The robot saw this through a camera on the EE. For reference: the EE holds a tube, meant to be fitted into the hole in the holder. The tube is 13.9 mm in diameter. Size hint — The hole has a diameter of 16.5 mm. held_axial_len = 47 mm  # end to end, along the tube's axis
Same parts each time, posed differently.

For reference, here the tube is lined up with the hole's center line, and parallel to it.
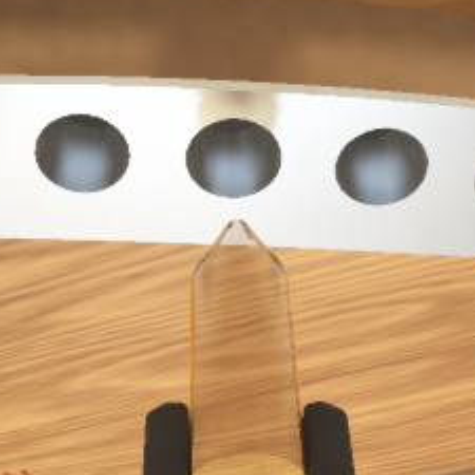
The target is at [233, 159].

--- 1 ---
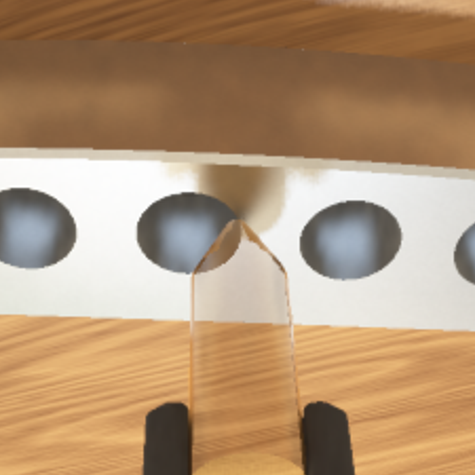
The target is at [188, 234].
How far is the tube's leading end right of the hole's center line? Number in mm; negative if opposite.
7

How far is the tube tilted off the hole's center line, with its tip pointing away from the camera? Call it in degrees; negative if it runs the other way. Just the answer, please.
0

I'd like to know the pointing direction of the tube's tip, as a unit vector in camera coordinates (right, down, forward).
[0.00, -0.72, 0.70]

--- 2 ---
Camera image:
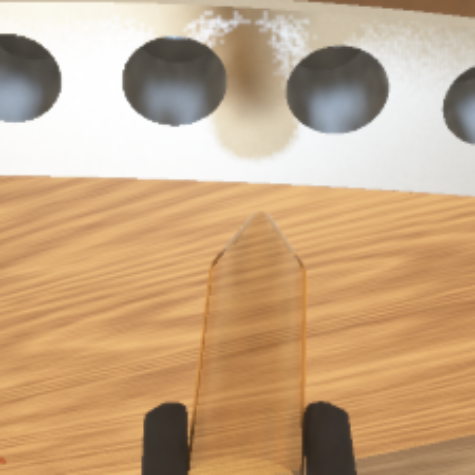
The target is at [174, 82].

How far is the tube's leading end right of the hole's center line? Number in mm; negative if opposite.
13

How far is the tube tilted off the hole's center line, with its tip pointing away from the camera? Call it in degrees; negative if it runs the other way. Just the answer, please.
-2

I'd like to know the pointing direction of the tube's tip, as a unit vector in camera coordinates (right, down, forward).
[0.09, -0.75, 0.66]

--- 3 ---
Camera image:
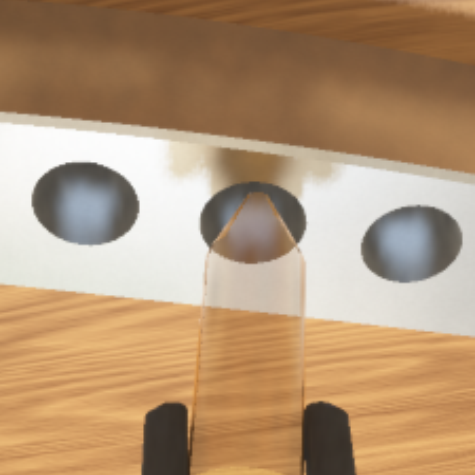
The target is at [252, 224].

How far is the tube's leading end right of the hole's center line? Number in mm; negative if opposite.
1

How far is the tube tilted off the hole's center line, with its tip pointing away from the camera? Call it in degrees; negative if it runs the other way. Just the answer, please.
-7

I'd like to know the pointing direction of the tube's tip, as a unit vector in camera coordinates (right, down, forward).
[0.07, -0.82, 0.57]

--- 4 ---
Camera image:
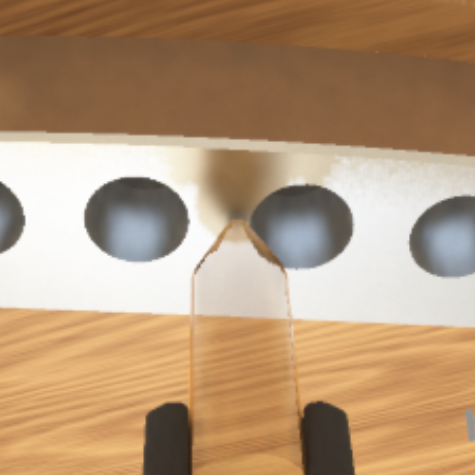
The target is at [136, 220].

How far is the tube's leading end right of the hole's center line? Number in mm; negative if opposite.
15

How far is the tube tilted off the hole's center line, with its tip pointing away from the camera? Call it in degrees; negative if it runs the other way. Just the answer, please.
-3

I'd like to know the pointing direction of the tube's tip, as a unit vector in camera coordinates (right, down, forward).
[0.00, -0.72, 0.69]

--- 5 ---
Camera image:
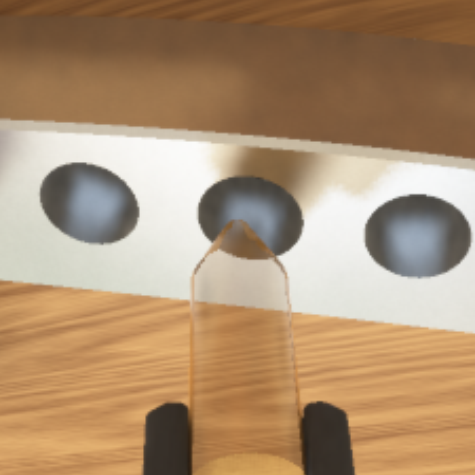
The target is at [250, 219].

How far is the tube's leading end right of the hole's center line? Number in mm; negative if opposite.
-2

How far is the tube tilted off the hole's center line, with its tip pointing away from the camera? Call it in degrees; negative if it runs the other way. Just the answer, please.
3

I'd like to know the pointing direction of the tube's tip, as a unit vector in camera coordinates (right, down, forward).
[0.00, -0.72, 0.69]

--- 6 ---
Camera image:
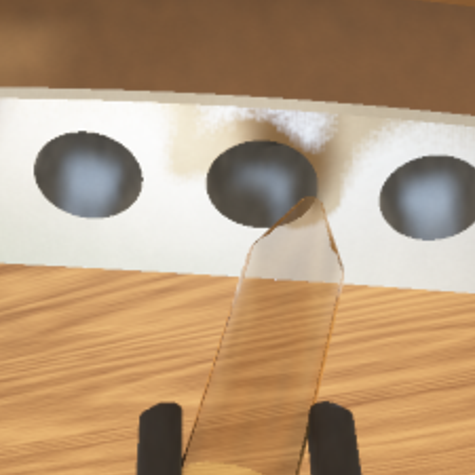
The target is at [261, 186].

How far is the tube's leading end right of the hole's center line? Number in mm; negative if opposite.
7

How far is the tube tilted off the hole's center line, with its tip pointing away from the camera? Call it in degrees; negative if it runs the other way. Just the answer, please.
-6

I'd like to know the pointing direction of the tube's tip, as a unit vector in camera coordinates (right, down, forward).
[0.26, -0.79, 0.55]
